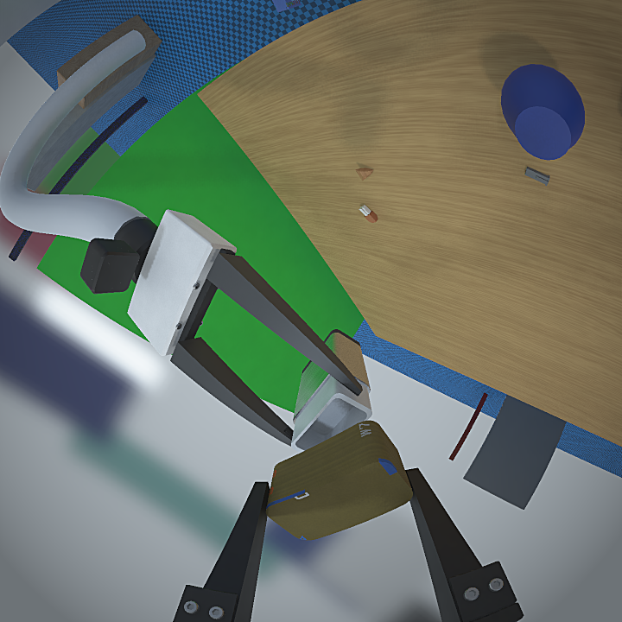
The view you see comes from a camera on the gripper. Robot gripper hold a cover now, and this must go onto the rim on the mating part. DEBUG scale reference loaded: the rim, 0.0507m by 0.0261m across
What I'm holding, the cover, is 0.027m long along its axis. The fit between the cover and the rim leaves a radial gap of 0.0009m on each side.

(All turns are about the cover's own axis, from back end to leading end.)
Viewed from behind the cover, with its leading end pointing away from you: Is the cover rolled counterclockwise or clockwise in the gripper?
Counterclockwise
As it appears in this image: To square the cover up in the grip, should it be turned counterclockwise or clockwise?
Clockwise
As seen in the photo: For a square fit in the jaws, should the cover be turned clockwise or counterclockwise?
Clockwise
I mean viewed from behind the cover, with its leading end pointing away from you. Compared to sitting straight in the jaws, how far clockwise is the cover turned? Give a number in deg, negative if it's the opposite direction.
-29
